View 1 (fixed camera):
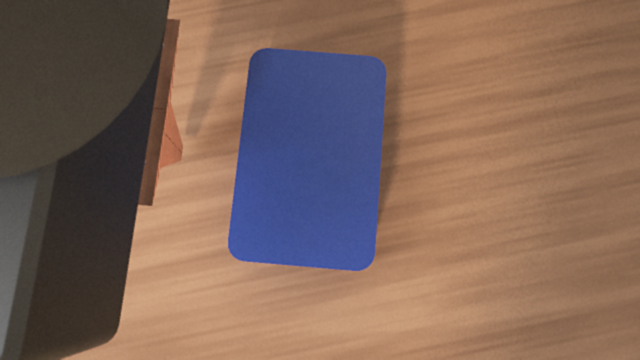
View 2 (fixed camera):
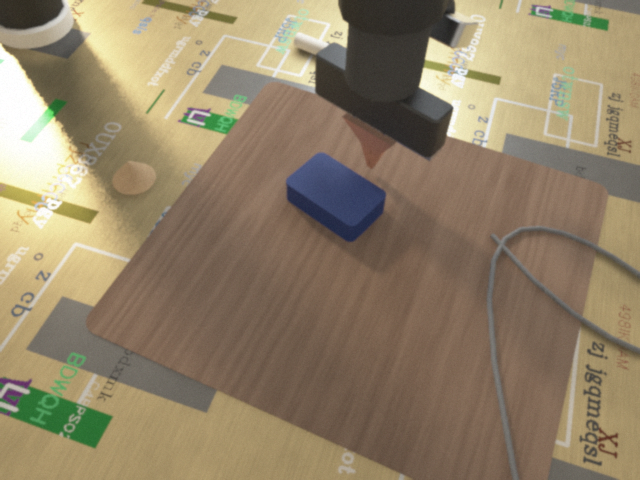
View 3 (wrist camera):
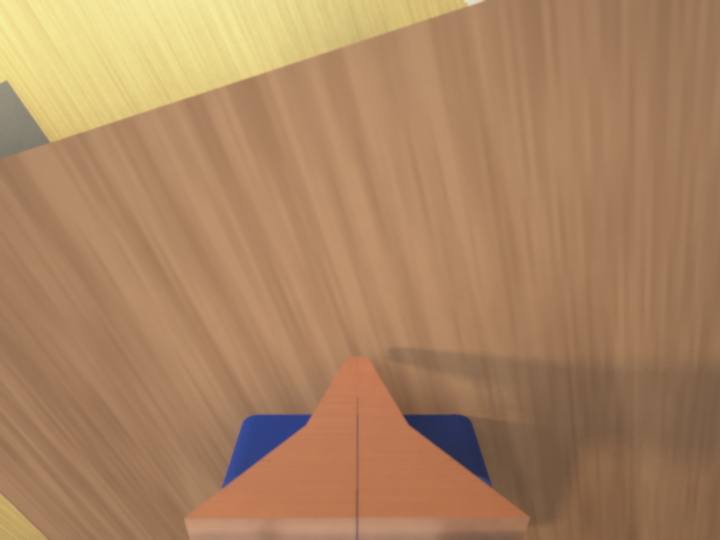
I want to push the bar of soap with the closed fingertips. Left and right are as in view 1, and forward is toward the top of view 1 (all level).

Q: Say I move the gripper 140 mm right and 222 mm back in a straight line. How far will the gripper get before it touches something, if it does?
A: About 40 mm
